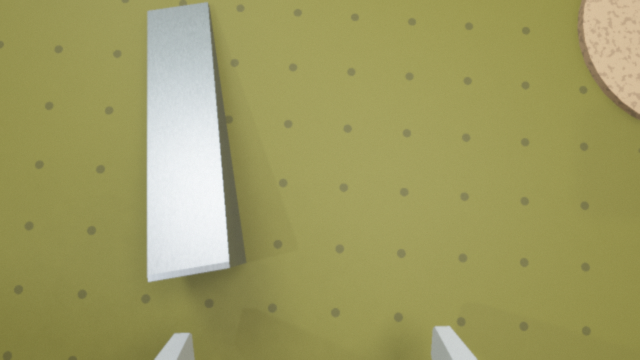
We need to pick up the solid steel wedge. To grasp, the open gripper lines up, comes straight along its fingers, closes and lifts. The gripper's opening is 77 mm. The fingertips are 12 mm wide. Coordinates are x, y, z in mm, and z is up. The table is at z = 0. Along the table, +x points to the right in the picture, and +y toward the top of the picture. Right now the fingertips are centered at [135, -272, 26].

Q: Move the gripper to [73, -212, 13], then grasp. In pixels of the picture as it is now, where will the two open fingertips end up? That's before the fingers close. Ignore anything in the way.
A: [39, 170] and [249, 166]

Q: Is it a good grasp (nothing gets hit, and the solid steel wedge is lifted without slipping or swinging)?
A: Yes
